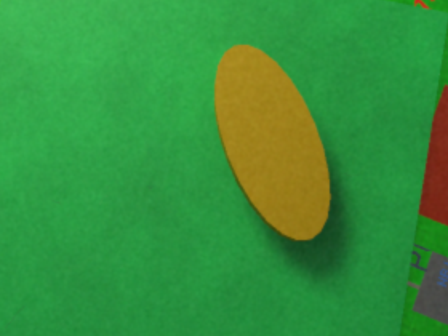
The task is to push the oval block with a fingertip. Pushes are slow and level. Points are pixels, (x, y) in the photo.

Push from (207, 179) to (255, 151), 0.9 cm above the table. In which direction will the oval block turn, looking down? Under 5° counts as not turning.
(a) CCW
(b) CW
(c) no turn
c

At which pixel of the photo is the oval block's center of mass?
(270, 142)

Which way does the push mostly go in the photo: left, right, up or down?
right
